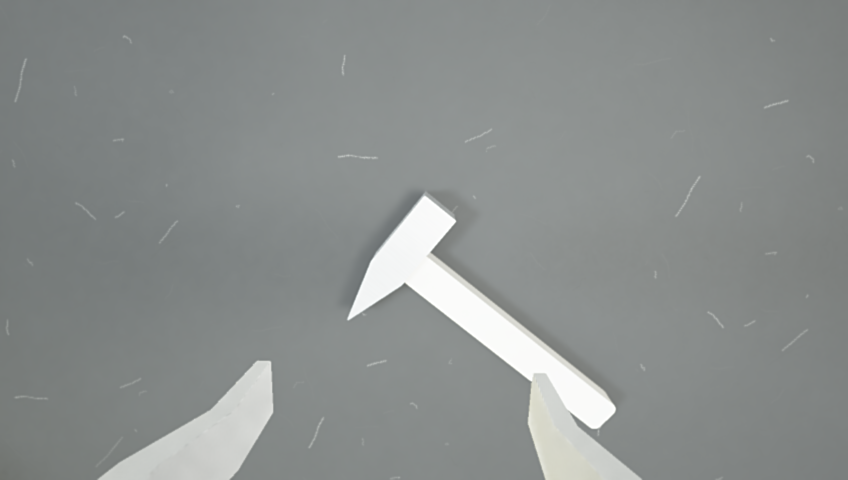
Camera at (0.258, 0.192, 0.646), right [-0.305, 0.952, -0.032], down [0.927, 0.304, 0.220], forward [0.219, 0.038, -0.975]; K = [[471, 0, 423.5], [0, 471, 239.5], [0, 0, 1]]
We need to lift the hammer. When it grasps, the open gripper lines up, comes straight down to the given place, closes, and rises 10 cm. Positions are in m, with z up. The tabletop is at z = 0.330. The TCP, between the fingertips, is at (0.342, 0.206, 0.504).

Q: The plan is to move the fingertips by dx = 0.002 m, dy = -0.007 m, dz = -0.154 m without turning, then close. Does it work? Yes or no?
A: Yes
